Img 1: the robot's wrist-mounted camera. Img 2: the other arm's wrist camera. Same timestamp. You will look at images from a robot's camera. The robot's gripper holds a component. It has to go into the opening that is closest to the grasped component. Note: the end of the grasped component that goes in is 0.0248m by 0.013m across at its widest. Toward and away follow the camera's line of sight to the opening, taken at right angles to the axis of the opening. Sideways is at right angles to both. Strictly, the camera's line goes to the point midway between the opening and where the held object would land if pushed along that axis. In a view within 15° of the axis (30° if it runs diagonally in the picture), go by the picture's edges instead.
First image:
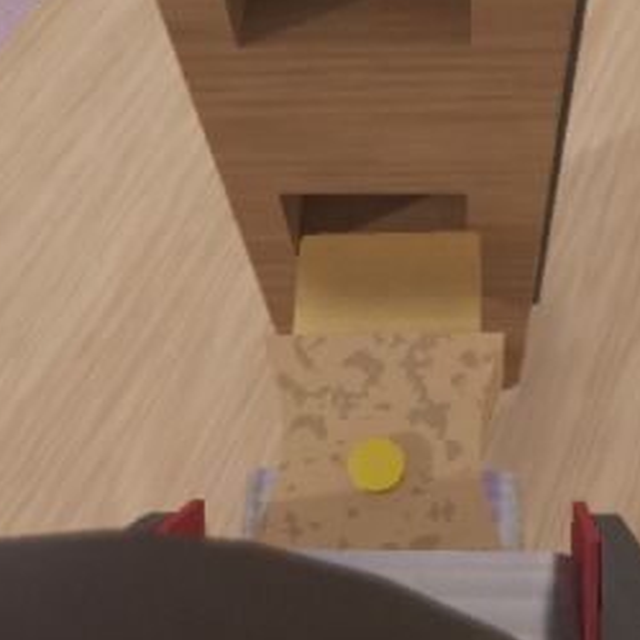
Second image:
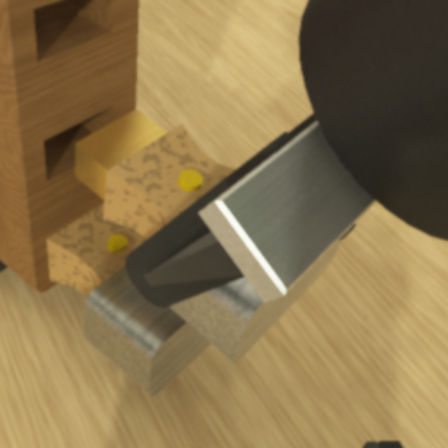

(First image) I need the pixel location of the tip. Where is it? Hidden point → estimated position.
(394, 255)

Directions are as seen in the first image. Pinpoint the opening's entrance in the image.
(376, 226)

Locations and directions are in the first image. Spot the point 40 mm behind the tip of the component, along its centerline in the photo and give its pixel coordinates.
(384, 529)

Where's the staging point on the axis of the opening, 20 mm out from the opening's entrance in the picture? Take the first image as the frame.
(369, 341)

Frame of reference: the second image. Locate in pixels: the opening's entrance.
(80, 143)

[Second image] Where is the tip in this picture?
(104, 141)

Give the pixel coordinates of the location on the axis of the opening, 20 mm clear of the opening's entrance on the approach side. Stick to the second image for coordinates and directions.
(124, 172)

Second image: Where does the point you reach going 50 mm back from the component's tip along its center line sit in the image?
(228, 235)

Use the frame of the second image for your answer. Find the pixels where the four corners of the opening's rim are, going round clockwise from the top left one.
(43, 140), (112, 106), (112, 145), (46, 181)

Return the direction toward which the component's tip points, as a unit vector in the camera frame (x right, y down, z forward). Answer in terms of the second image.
[-0.74, -0.53, 0.41]

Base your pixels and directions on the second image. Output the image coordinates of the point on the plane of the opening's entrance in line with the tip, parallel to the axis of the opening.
(87, 130)

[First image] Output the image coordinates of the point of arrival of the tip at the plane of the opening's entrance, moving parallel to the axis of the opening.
(396, 212)

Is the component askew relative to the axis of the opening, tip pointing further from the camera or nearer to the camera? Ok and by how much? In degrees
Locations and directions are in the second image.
Nearer, 5 degrees

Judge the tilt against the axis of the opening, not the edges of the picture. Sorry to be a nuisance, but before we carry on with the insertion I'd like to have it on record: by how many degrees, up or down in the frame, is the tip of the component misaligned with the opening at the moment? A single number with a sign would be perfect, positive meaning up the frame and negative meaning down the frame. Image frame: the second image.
+4°

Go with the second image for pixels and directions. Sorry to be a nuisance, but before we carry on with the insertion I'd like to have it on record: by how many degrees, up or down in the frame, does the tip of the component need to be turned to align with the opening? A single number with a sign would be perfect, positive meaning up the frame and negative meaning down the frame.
-4°

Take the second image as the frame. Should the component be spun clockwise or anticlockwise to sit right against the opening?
clockwise

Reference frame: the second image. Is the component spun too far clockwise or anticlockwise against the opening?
anticlockwise

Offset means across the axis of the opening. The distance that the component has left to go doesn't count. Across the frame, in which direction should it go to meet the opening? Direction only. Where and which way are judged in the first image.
left

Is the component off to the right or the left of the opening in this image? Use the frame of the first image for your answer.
The right
